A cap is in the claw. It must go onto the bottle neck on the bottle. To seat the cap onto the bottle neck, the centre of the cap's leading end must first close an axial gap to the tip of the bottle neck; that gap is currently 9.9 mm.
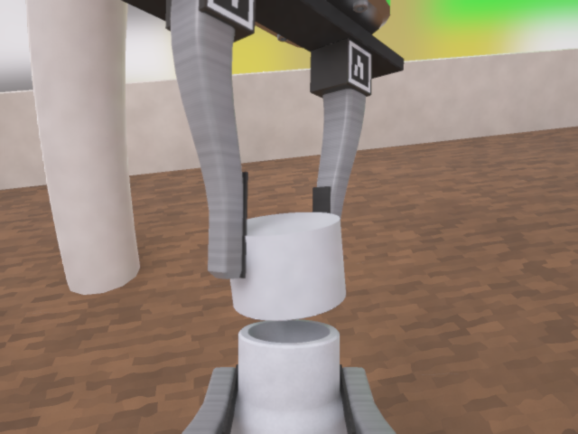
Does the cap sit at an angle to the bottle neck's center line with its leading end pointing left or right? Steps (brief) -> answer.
Leading end at (289, 297)
20 mm back along its center line: (283, 237)
If it were straight, that would be at (289, 235)
The difference has a component of 6.1 px left
At about 3.11 px/mm, that's 6.1 / 3.11 = 2.0 mm
Its rear end leans asin(2.0 / 20) = 6° that way, so its leading end points right
Final answer: right
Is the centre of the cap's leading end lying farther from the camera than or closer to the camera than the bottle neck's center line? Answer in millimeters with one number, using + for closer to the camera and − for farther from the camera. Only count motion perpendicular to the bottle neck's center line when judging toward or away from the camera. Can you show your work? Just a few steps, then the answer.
Leading end at (289, 297), bottle neck at (289, 330)
Gap along the axis ≈ 9.9 mm
Pushed straight on, it lands at (289, 327)
Its miss has a component of 2.8 px farther from the camera
Scale that way ≈ 0.83 px/mm
Offset = 2.8 / 0.83 = 3.4 mm
Final answer: -3.4
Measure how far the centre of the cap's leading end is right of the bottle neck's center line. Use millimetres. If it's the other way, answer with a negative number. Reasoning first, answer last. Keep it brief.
Leading end at (289, 297), bottle neck at (289, 330)
Gap along the axis ≈ 9.9 mm
Pushed straight on, it lands at (289, 327)
Its miss has a component of 0.6 px right
Scale that way ≈ 3.12 px/mm
Offset = 0.6 / 3.12 = 0.2 mm
Final answer: +0.2
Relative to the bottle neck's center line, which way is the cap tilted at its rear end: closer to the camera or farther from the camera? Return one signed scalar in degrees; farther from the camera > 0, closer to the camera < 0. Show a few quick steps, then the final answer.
If it were straight, the cap would be seen about 79° from end-on
It's seen about 70° from end-on
Its rear end leans 79 - 70 = 9° closer to the camera, so its leading end points farther from the camera
Final answer: -9
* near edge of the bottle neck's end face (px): (288, 345)
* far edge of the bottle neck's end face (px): (289, 319)
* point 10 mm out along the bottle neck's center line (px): (289, 299)
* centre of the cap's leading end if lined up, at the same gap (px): (289, 299)
